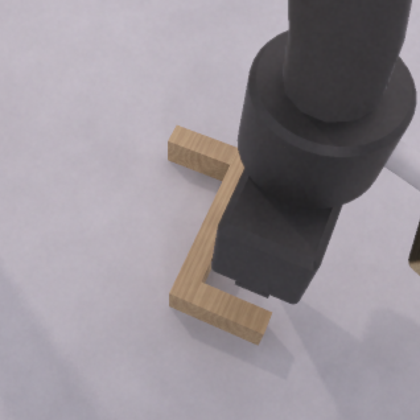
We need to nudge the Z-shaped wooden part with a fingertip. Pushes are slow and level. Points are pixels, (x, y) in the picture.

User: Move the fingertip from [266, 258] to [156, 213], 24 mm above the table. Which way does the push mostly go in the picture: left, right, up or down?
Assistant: left

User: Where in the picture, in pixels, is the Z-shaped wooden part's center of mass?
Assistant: [215, 228]

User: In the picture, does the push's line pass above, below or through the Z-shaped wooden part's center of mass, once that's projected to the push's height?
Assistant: Below it

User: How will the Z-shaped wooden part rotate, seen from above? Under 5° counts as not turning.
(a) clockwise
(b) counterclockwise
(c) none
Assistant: a
